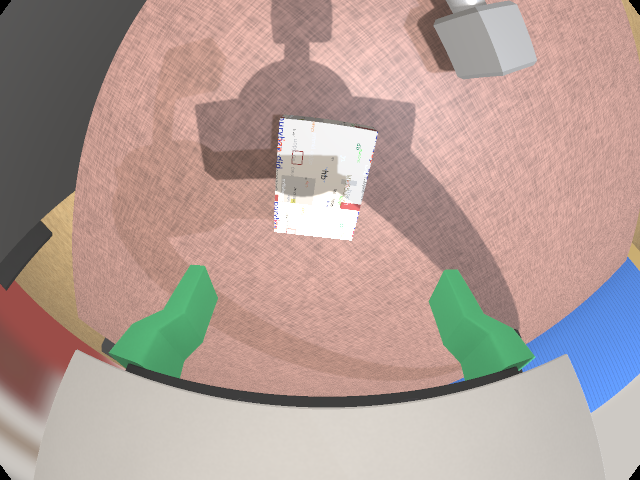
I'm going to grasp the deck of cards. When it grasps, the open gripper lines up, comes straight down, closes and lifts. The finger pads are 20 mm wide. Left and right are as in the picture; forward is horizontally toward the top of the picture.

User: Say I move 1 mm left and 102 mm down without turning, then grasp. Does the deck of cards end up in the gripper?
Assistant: Yes
